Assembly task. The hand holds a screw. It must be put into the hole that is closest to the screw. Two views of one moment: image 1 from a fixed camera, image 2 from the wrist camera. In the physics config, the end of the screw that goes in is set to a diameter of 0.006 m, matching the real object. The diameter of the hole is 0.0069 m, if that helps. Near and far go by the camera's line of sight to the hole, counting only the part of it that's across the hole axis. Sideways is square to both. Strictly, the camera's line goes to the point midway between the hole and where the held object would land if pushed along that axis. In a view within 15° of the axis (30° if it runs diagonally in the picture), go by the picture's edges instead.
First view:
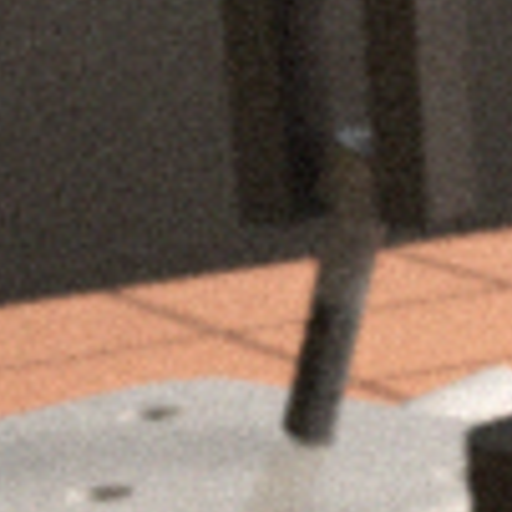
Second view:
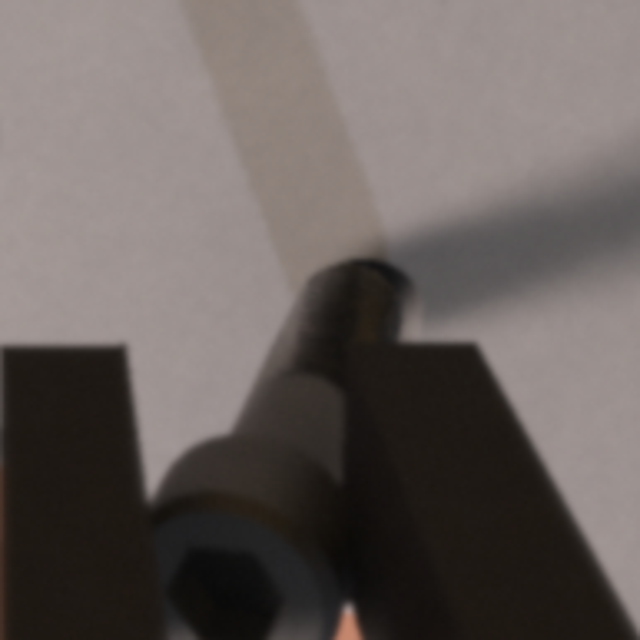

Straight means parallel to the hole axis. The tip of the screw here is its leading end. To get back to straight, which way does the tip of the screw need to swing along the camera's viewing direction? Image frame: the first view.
Toward the camera
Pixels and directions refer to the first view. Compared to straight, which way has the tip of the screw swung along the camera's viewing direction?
Away from the camera
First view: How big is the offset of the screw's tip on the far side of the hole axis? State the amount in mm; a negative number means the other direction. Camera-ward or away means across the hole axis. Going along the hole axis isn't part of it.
-1.0
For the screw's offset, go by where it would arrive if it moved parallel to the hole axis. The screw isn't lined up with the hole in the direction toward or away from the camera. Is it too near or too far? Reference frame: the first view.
Too near
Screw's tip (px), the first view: [307, 433]
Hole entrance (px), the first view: [303, 442]
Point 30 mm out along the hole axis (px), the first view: [276, 146]
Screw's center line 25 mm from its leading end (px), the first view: [361, 200]
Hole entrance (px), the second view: [361, 314]
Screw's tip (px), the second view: [350, 310]
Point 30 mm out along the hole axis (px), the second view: [493, 598]
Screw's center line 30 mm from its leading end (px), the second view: [231, 589]
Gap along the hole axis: 1.0 mm
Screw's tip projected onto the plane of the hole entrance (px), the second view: [347, 303]
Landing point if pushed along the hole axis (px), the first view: [307, 443]
